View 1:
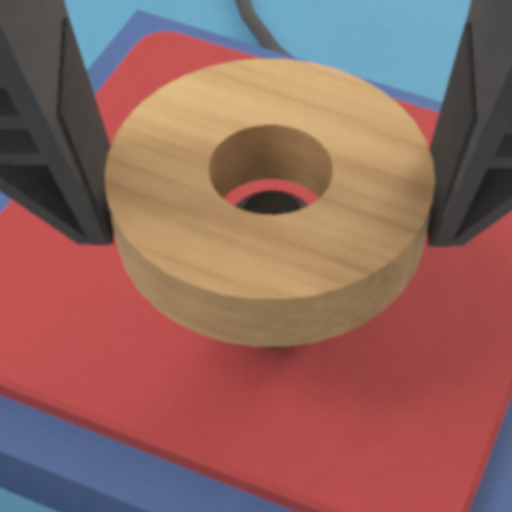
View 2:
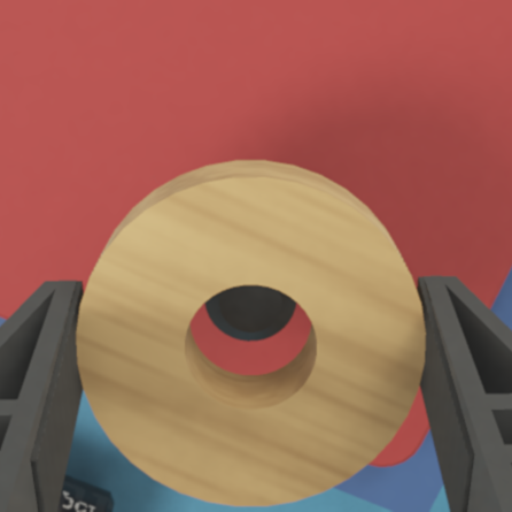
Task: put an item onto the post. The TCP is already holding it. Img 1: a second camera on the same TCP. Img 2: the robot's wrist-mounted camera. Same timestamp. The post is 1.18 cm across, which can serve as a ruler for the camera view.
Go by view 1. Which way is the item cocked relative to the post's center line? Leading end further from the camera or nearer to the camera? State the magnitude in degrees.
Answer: 0°
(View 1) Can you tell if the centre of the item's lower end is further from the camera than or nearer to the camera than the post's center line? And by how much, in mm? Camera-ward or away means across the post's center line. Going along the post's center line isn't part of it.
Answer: nearer, 1.9 mm
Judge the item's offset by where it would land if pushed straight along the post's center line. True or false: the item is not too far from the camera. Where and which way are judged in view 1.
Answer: True
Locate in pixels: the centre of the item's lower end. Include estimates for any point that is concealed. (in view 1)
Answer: (271, 221)
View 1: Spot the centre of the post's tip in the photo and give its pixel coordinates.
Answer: (271, 211)
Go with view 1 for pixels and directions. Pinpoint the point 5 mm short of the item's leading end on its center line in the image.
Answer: (271, 194)
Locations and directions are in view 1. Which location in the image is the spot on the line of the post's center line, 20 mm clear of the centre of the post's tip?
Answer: (269, 91)
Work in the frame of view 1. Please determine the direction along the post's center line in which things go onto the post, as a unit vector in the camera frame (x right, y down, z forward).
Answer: [-0.03, 0.52, 0.86]
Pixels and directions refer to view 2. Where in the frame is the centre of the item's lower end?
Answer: (250, 318)
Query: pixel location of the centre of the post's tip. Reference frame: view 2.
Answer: (250, 302)
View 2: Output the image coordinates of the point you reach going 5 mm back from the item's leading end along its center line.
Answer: (250, 333)
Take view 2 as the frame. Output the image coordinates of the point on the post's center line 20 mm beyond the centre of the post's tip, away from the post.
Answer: (250, 368)
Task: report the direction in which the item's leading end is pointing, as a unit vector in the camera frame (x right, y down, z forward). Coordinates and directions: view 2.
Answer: [0.00, -0.21, 0.98]
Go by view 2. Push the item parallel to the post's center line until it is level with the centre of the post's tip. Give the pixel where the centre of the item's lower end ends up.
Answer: (250, 317)
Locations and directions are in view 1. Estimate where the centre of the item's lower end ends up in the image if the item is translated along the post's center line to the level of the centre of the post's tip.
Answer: (271, 222)
